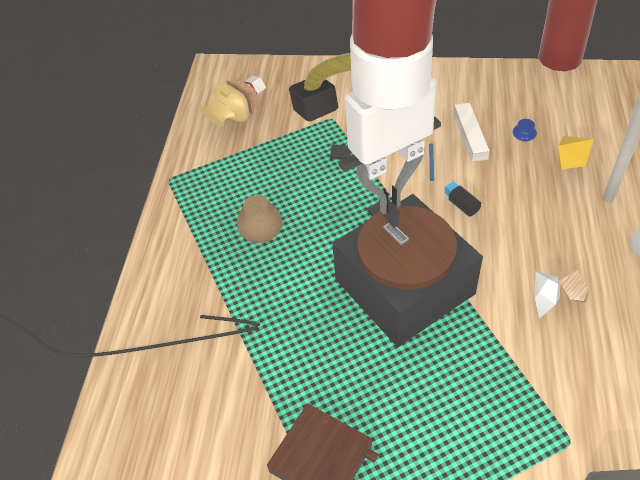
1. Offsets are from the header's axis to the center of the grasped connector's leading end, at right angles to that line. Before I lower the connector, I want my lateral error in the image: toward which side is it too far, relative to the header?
The left.
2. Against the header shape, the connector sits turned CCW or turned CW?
CW
